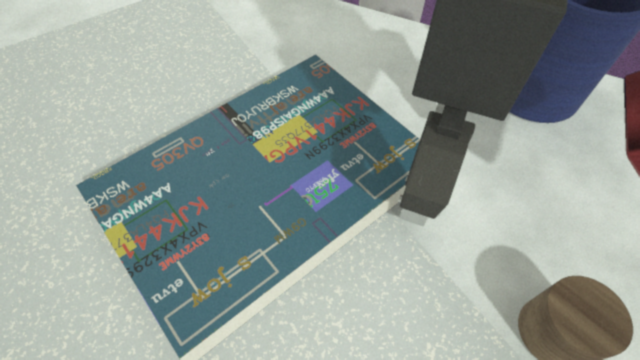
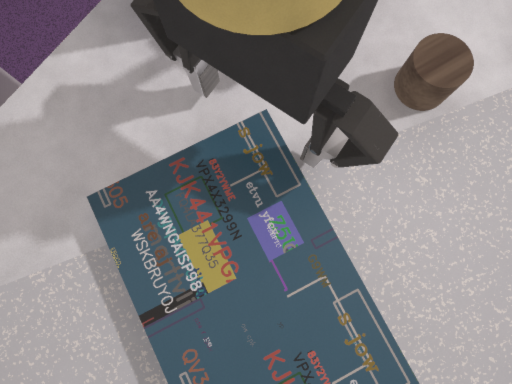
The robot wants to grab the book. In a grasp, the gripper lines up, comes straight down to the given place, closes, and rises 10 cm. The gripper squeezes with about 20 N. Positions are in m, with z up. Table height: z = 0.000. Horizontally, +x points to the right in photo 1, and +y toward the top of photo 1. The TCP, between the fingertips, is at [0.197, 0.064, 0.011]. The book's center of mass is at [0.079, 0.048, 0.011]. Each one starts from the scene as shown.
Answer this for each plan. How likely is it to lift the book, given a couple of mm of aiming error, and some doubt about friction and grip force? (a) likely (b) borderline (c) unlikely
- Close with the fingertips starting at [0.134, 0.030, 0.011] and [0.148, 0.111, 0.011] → c
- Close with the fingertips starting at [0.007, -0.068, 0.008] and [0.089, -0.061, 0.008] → c
